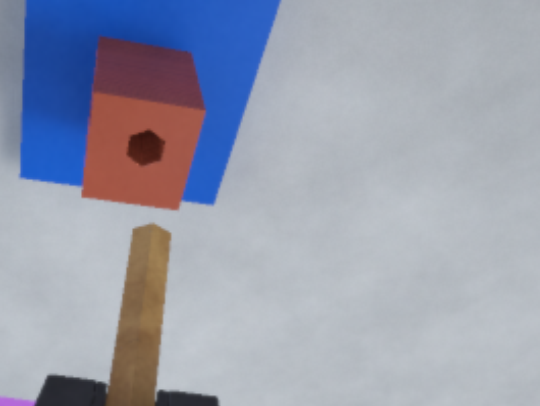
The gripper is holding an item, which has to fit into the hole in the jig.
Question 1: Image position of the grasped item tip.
x=151, y=238
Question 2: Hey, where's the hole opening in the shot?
x=145, y=148
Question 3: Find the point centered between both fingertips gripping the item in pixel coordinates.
x=130, y=401
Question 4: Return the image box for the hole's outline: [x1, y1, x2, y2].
[126, 130, 164, 166]
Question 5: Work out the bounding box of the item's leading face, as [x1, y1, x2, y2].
[131, 223, 171, 252]
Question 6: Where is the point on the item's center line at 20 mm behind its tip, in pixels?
x=142, y=308
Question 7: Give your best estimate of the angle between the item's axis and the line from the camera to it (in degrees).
47°
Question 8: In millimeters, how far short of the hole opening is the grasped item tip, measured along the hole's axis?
41.4 mm
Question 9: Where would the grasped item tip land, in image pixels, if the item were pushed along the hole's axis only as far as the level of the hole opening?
x=145, y=149
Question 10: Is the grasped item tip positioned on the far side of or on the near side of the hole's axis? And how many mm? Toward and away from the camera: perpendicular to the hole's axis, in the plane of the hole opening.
Far side, 0.1 mm
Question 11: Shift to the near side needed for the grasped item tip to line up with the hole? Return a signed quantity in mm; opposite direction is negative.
0.1
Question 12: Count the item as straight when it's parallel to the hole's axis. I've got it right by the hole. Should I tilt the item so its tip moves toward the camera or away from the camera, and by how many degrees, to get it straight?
Tip away from the camera, 9°
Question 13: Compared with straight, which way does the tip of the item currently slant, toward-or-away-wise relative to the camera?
Toward the camera
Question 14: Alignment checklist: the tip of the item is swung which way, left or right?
right
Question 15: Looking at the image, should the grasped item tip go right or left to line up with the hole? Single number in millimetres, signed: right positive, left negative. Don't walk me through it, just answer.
0.1
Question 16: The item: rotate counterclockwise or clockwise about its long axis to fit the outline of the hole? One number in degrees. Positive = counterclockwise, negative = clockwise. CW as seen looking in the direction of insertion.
-6
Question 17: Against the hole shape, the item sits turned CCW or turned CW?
CCW
